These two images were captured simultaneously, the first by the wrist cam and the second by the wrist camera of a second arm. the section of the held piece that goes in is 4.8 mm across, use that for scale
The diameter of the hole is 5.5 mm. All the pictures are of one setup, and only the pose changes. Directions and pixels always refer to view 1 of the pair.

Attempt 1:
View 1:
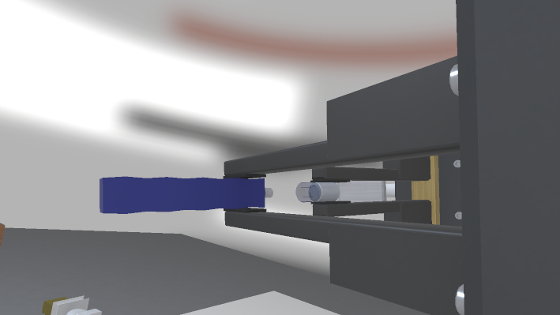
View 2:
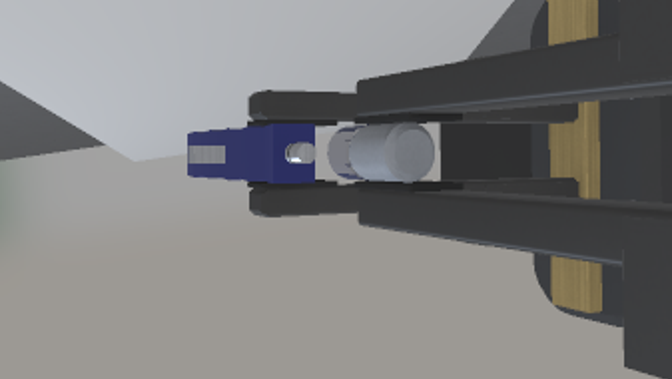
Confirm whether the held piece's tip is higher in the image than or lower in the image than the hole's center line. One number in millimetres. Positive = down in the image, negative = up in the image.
0.0
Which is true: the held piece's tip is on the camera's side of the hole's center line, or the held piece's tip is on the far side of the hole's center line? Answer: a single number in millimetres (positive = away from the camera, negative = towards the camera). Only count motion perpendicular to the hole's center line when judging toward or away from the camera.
0.0
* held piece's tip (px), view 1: (270,192)
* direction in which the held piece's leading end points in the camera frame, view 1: [0.87, -0.01, 0.49]

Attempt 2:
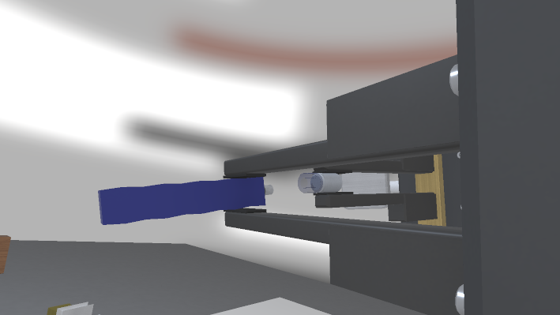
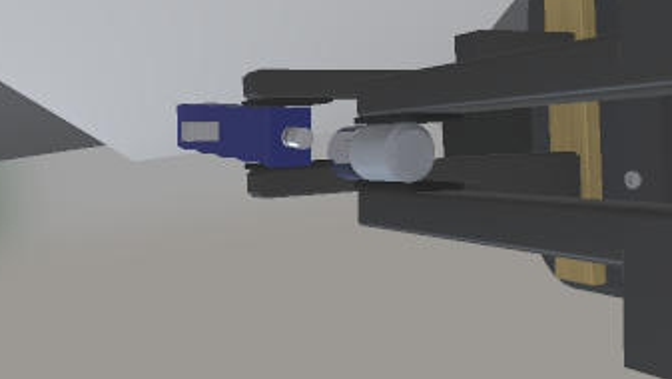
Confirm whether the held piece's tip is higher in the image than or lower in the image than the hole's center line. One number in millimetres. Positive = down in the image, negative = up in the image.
3.4
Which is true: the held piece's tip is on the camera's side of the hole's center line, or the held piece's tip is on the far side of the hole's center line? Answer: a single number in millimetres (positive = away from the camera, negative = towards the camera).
0.1
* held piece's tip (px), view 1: (270,189)
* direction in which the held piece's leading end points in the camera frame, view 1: [0.89, -0.08, 0.45]
